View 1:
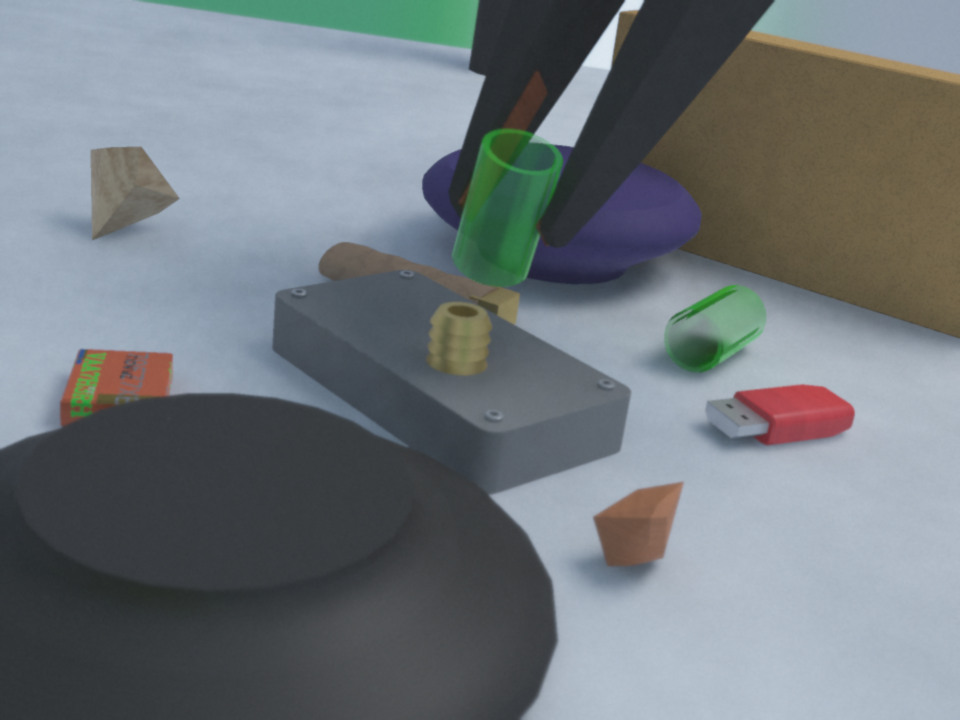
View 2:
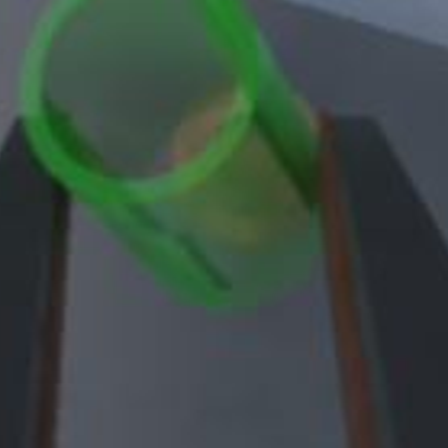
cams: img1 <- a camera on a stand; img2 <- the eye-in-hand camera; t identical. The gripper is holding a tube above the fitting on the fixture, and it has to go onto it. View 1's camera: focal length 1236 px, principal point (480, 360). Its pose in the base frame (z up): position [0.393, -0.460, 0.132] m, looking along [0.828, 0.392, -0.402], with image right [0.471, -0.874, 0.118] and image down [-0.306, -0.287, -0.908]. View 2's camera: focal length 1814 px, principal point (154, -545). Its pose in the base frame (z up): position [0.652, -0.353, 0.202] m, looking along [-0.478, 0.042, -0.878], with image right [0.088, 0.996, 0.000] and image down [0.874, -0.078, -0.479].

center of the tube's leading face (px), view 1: (489, 263)
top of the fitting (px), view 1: (462, 311)
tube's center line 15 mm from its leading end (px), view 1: (505, 209)
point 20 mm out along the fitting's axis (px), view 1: (472, 228)
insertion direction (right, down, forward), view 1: [-0.12, 0.91, 0.40]
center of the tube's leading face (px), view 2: (229, 196)
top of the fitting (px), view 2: (252, 152)
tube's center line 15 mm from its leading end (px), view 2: (187, 139)
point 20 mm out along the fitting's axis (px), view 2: (263, 116)
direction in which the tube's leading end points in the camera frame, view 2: [0.25, 0.60, 0.76]
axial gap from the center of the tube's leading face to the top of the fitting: 11.2 mm
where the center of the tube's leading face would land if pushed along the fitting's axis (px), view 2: (224, 211)
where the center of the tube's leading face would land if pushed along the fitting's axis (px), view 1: (484, 309)
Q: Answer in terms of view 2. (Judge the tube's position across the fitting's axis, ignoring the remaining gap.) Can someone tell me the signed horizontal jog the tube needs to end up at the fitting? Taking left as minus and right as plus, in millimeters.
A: +2.6 mm
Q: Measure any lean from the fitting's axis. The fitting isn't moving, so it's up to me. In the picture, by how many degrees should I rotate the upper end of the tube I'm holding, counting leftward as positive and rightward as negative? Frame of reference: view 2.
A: -14°
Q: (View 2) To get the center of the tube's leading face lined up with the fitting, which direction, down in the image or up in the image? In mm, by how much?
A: up, 5.0 mm
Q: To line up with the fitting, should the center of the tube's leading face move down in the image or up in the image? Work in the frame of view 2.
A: up
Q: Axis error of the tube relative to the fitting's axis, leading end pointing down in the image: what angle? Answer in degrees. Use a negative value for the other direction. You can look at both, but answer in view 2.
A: 9
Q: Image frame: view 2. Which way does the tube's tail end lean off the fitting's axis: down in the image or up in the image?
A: up
